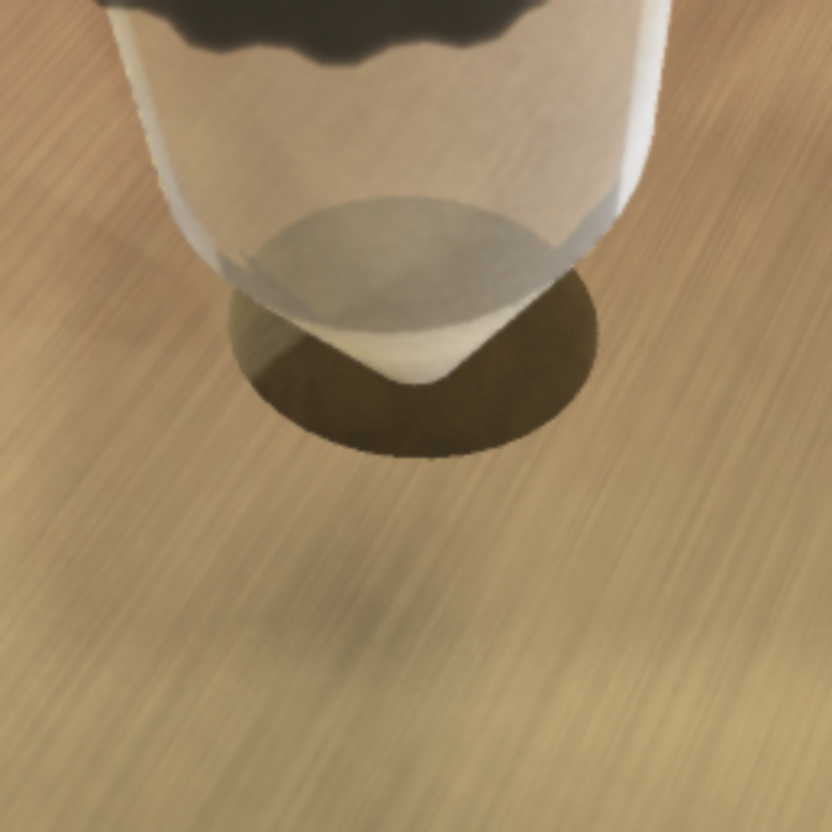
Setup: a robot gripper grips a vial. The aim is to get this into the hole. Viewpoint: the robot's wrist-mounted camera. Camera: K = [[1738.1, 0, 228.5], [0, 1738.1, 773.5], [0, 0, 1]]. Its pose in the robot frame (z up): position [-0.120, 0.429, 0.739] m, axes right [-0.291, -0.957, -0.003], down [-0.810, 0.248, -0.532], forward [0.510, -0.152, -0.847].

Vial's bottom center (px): (416, 339)
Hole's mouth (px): (412, 320)
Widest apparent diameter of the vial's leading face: 101 px
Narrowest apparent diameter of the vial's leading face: 89 px
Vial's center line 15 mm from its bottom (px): (405, 190)
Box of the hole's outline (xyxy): [228, 196, 598, 458]
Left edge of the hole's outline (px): (229, 302)
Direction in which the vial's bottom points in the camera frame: [0.14, 0.27, 0.95]
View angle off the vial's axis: 29.8 degrees
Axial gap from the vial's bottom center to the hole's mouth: 9 mm
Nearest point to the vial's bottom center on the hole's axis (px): (424, 211)
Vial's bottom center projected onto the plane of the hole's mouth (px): (404, 444)
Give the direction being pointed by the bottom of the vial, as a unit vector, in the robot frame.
[0.22, -0.21, -0.95]
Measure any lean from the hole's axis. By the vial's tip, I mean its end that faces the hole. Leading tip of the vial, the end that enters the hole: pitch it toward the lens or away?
Toward the lens
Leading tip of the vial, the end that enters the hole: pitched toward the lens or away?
Away
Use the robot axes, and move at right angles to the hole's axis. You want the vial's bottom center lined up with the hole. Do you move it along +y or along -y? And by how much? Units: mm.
4 mm -y
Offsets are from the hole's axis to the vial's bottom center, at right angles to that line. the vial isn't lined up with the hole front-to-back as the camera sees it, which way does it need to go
back, away from the camera
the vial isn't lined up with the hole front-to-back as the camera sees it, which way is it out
forward, toward the camera
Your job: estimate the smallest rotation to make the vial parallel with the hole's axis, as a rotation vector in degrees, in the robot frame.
[12, 13, 0]
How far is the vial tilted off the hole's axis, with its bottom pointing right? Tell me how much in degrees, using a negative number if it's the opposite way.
5.7
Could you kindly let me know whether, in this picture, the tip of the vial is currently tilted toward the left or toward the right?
The tip is tilted toward the right.
